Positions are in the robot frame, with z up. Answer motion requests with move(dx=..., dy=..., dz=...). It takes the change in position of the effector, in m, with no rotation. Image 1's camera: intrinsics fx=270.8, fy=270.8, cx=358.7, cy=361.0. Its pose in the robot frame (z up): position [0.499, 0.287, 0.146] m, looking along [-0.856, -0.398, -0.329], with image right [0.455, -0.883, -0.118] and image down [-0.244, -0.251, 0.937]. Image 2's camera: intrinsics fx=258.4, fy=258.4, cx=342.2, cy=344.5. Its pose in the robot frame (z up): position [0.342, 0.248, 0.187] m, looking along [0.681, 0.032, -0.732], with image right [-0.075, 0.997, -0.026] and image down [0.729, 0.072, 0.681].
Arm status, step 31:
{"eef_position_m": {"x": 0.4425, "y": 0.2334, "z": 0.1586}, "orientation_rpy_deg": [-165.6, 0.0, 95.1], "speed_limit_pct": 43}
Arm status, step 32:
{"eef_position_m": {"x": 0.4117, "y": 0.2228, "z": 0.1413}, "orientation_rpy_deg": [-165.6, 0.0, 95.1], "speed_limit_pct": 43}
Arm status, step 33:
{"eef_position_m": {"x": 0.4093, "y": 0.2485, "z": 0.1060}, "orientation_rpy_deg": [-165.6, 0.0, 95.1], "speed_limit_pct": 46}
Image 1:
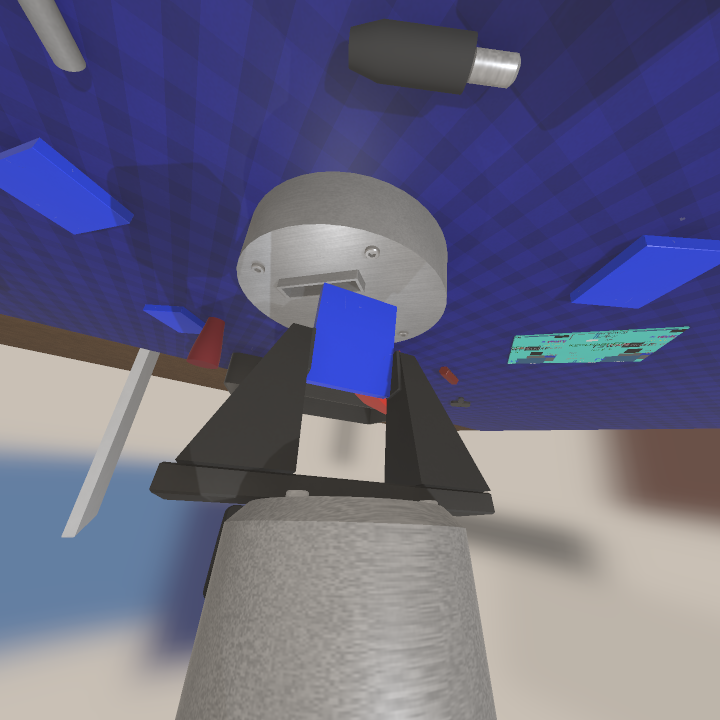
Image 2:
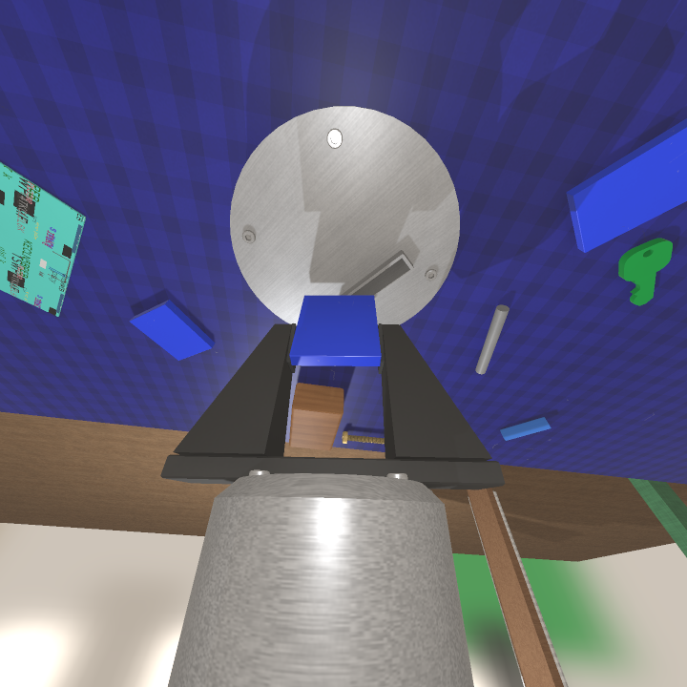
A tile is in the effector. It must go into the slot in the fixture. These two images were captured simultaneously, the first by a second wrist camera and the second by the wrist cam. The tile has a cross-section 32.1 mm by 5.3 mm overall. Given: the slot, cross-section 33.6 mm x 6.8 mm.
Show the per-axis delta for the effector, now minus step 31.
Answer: {"x": -0.0332, "y": 0.0151, "z": -0.0526}

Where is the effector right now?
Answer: {"x": 0.4093, "y": 0.2485, "z": 0.1060}

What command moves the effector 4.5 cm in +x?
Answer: move(dx=0.0450, dy=0.0000, dz=0.0000)
